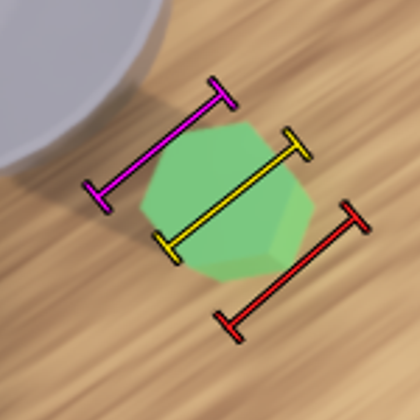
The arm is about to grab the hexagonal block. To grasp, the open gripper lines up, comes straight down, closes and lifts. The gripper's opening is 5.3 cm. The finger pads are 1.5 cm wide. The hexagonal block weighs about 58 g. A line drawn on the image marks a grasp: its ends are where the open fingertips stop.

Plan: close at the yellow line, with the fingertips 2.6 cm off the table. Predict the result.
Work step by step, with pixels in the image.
Open fingertips: (167, 248) and (297, 144)
Way in: clear.
The fingers overlap it by 1.7 cm from their tips.
Width at the pads: 4.1 cm
Once gripped, the pads press on it head-on.
Weight: about 58 g
Center of mass: (234, 207), 0.2 cm horizontally from the middle of where it's gripped
The pads can hold that.
Answer: It's held firmly, and lifts cleanly.
